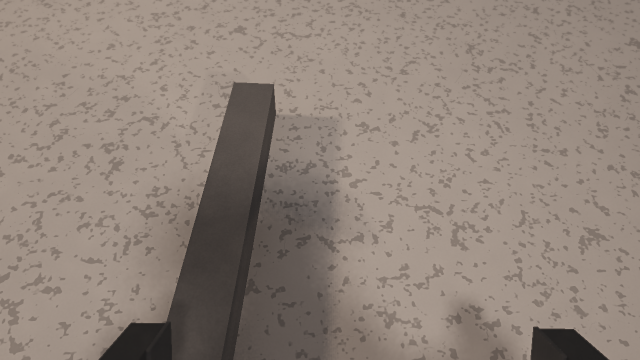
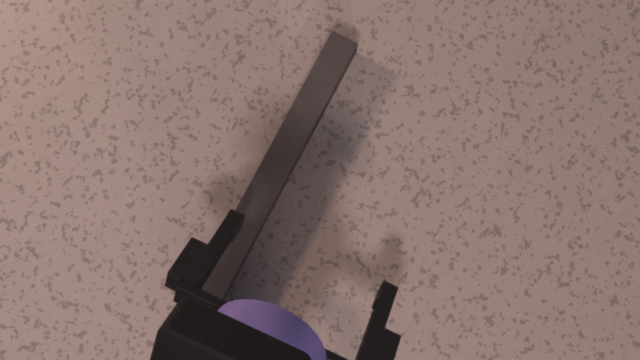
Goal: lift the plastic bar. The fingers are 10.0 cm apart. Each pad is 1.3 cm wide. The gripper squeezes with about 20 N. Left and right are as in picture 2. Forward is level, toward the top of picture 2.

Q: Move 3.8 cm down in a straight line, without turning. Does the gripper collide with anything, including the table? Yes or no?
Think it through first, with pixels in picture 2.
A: Path of the gripper's tip: [312, 252] to [312, 253]
Height above the table: 4.6 cm to 0.8 cm
After 2.2 cm, a finger hits the plastic bar at [244, 227].
Answer: Yes
